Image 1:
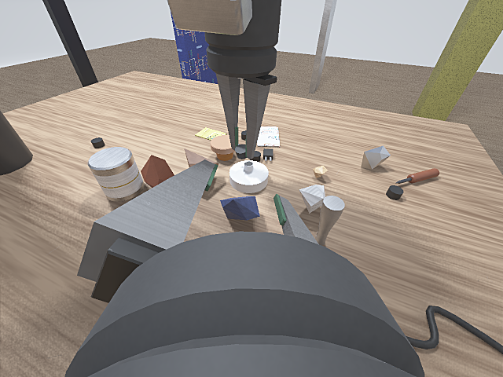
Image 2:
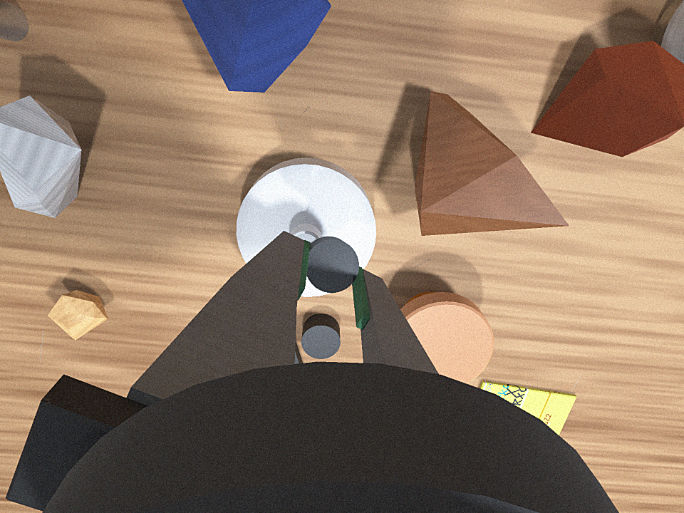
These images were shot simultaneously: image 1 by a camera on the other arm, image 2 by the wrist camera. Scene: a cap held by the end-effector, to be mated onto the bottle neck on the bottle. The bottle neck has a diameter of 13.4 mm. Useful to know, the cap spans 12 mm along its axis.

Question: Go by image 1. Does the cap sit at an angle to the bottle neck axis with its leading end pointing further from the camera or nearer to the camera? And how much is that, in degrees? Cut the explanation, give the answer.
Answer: 11 degrees further
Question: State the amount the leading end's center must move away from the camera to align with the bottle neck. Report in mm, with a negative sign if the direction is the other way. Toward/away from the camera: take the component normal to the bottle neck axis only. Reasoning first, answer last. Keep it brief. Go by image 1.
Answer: Image 1: leading end at (243, 154), bottle neck at (249, 163)
Image 2: leading end at (328, 261), bottle neck at (304, 246)
Let g be the gap along the axis, d the offset away from image 1's camera, and s the offset to the right in image 1
s ≈ -8.6 mm
In image 1 it looks 12.9 mm out along the axis: 0.8 g + 0.59 d + 0.01 s = 12.9
In image 2 it looks 4.2 mm out along the axis: 0.35 g + 0.84 d + 0.41 s = 4.2
Solving: g = 13.6 mm, d = 3.5 mm
So: -3.5
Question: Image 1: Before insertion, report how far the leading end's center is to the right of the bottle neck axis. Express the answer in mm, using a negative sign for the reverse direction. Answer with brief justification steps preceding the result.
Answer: Leading end at (243, 154), bottle neck at (249, 163)
Gap along the axis ≈ 13.6 mm
Pushed straight on, it lands at (243, 162)
Its miss has a component of 5.8 px to the left
Scale that way ≈ 0.68 px/mm
Offset = 5.8 / 0.68 = 8.5 mm
So: -8.5
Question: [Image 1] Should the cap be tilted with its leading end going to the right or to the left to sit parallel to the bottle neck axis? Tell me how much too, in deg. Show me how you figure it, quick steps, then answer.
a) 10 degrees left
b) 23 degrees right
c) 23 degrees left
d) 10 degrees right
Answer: Leading end at (243, 154)
10 mm back along its center line: (241, 149)
If it were straight, that would be at (243, 148)
The difference has a component of 1.3 px to the left
At about 0.71 px/mm, that's 1.3 / 0.71 = 1.8 mm
Its rear end leans asin(1.8 / 10) = 10° that way, so its leading end points to the right
So: a
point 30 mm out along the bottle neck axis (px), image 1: (249, 146)
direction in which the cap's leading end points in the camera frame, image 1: [0.16, 0.60, 0.78]
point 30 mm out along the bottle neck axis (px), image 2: (300, 277)
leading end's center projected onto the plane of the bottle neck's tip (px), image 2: (328, 248)
